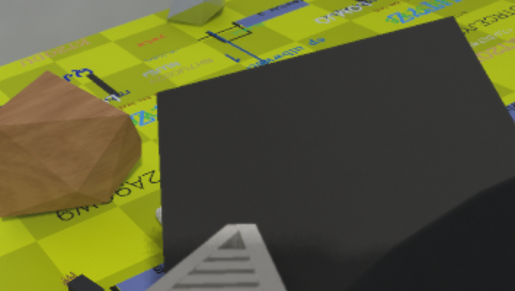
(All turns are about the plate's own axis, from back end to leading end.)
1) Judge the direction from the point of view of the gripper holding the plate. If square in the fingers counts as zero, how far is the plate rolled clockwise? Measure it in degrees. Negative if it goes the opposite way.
-16
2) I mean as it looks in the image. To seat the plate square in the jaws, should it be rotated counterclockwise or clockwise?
Clockwise
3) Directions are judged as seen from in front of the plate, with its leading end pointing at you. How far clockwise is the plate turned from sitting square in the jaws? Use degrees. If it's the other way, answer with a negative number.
16
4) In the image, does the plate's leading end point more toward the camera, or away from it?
Away
